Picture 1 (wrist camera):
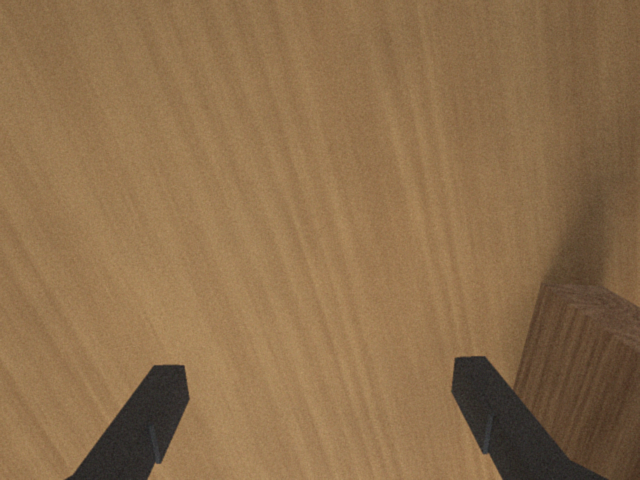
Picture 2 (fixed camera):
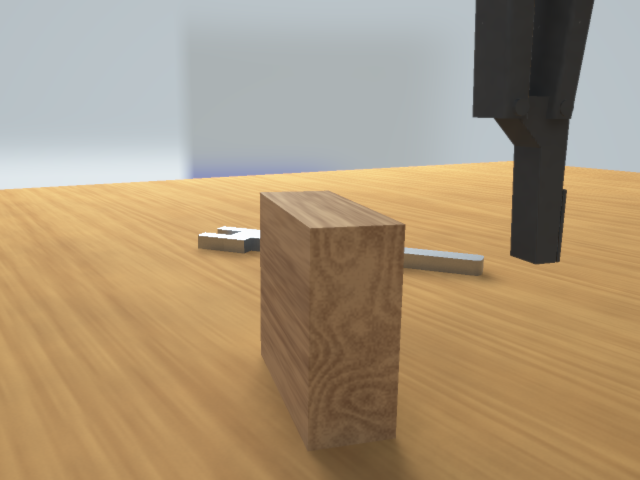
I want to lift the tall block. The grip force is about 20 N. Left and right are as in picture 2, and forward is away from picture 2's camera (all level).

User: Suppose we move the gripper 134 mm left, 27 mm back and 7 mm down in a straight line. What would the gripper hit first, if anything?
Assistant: The tall block
